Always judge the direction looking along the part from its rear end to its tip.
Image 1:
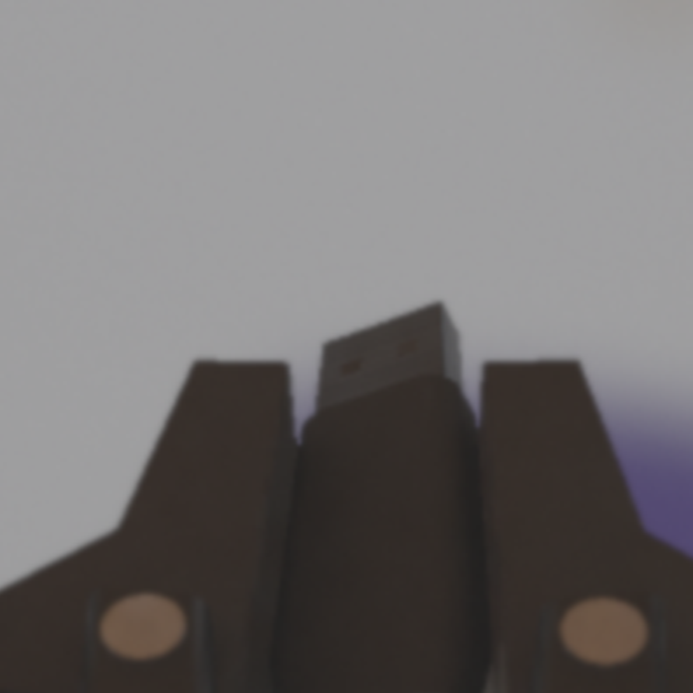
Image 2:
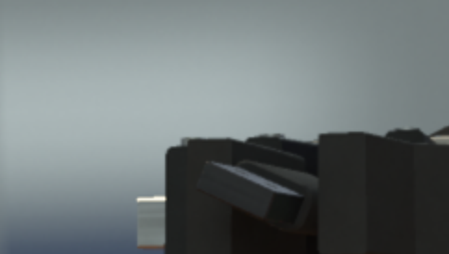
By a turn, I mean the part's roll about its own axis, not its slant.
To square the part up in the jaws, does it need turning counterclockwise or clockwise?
Clockwise
